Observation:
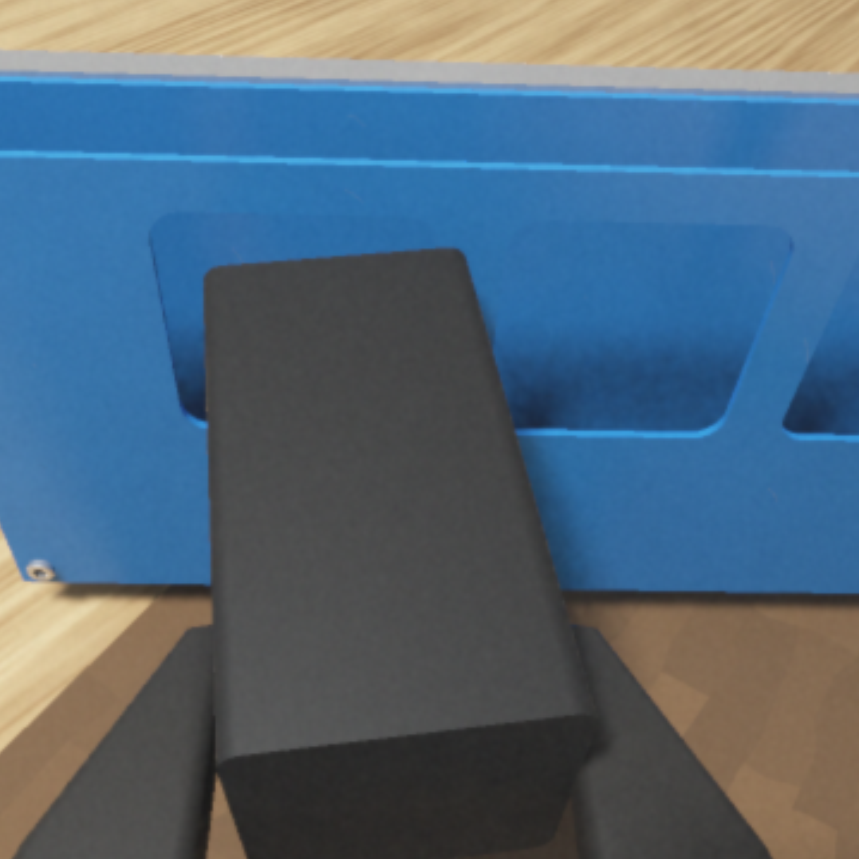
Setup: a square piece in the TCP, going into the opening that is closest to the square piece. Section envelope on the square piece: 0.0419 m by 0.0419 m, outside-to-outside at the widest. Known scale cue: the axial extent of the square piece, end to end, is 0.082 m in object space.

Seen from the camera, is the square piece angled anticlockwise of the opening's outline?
Yes
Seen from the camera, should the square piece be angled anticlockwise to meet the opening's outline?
No
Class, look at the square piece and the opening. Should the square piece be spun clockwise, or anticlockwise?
clockwise
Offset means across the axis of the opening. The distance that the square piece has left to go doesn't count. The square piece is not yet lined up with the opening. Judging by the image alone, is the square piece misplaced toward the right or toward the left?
Toward the right
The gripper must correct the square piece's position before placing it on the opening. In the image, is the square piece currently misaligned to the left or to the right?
To the right
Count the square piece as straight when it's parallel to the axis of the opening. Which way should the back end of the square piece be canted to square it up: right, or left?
It should be canted left.
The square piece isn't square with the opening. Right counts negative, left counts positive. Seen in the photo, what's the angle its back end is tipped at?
-8°
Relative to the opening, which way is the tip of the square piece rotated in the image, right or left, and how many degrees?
Left, 8 degrees
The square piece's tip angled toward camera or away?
toward
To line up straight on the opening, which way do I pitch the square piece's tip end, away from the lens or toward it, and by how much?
Away from the lens, 2°
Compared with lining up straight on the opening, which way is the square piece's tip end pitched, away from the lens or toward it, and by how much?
Toward the lens, 2°
